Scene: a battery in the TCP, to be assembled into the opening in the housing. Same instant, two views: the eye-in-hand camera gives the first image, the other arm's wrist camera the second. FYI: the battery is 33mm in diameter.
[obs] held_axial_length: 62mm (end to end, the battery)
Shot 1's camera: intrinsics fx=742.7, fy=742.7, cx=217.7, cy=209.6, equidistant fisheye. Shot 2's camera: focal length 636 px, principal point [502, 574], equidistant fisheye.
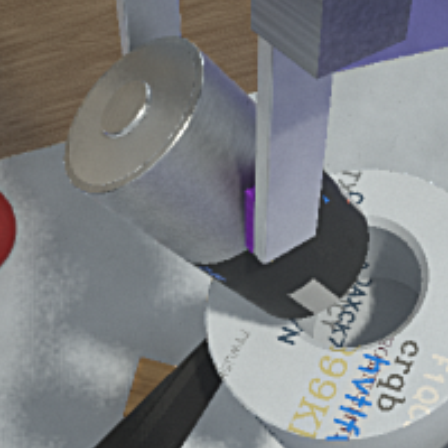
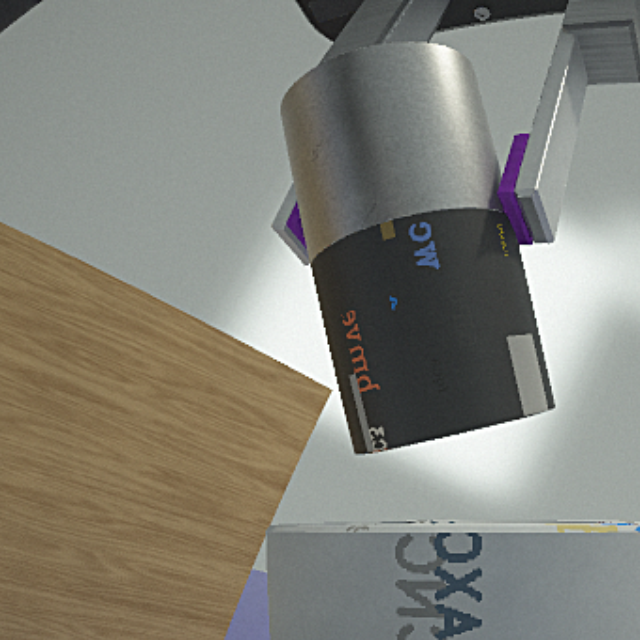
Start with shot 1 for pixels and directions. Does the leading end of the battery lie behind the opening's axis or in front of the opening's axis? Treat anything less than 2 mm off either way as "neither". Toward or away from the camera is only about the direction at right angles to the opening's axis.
Behind
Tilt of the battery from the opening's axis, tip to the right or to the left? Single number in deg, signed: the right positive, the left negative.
+16.2
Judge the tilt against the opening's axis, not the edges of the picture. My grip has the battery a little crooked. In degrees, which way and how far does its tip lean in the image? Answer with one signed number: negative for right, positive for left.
-16.2°
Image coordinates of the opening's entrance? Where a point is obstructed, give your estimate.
[351, 280]
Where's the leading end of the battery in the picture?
[306, 253]
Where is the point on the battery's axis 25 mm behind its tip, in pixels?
[244, 203]
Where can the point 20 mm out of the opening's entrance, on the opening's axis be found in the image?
[334, 237]
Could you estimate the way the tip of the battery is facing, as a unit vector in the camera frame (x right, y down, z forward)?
[0.59, 0.45, 0.67]
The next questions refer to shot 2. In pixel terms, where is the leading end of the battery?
[455, 430]
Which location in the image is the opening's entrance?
[497, 521]
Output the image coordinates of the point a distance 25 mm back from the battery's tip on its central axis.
[420, 281]
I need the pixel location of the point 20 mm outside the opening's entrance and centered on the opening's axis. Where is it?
[497, 402]
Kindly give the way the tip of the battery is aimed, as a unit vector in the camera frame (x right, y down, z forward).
[0.22, 0.94, 0.28]
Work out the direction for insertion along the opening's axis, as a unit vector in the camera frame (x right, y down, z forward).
[0.00, 1.00, 0.09]
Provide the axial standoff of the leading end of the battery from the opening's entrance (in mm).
14.7
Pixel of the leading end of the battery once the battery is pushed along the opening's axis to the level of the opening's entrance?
[455, 522]
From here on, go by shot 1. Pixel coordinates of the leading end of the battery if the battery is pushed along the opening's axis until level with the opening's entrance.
[320, 283]
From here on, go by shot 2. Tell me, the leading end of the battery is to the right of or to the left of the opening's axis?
Left
